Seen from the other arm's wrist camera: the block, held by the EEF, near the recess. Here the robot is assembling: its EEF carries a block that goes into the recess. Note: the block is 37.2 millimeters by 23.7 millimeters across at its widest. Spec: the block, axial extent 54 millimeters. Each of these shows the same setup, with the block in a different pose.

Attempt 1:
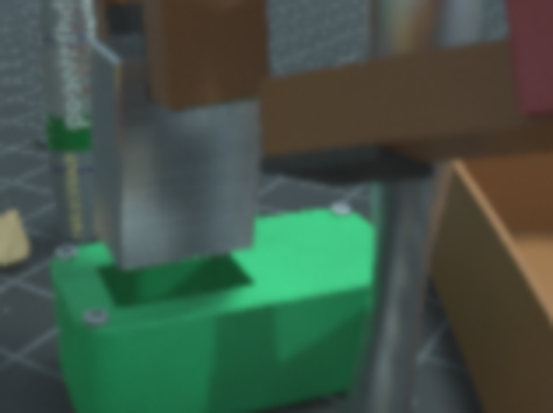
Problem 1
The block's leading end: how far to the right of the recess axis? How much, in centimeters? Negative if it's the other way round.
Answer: 0.00

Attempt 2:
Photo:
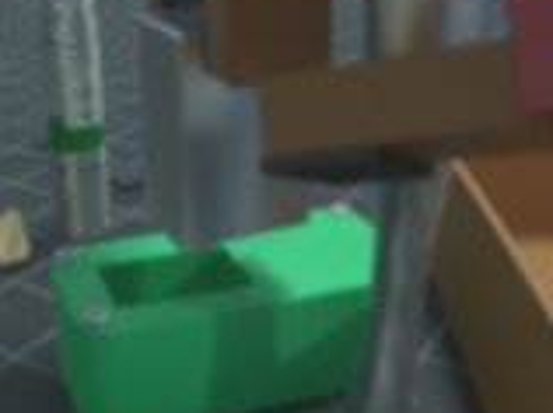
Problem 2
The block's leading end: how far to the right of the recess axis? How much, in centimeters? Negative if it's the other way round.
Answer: 1.41

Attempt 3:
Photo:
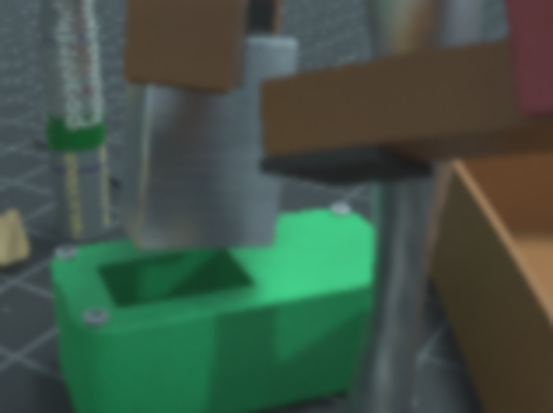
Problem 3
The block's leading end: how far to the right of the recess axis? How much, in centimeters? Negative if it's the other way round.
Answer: 0.58

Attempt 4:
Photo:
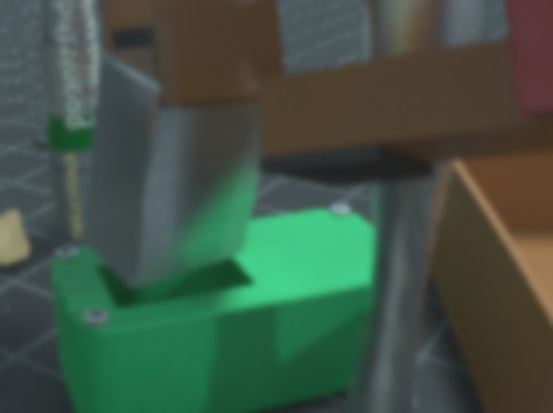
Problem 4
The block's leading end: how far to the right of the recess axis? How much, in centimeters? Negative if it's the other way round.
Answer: -0.25

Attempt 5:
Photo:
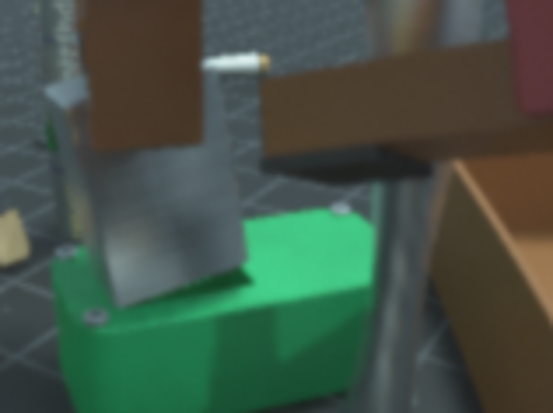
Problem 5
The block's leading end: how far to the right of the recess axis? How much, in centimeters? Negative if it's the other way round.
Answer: -0.11

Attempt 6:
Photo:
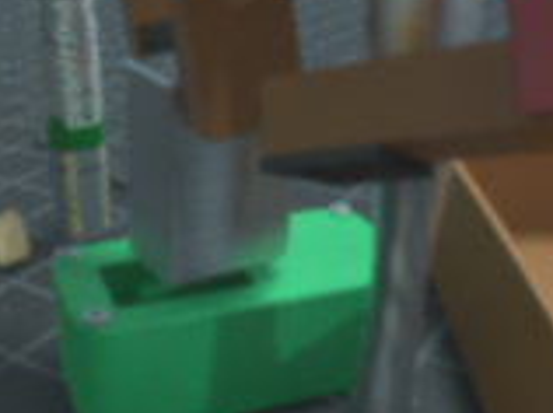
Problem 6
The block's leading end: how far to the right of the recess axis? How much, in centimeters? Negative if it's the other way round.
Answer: 0.93

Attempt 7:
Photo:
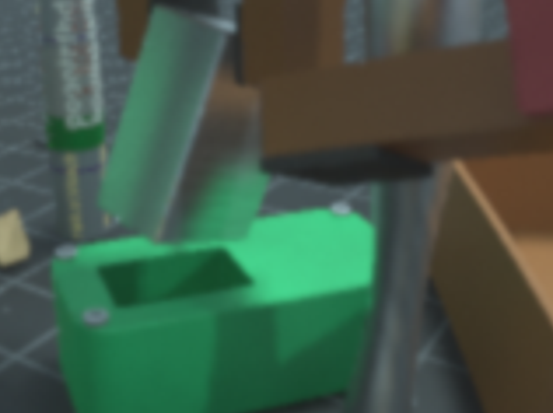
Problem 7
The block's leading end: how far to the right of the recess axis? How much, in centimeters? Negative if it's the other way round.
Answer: 0.00

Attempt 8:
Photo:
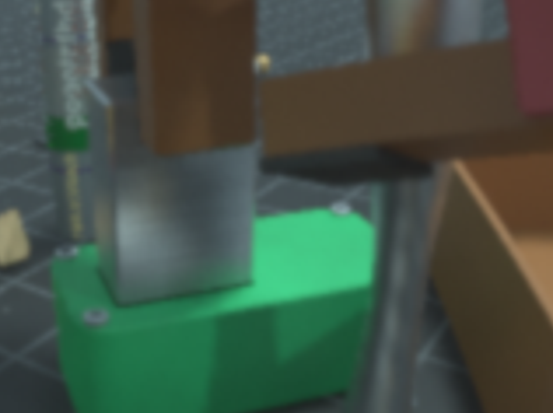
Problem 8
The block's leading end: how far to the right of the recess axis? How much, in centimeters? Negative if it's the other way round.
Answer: 0.00
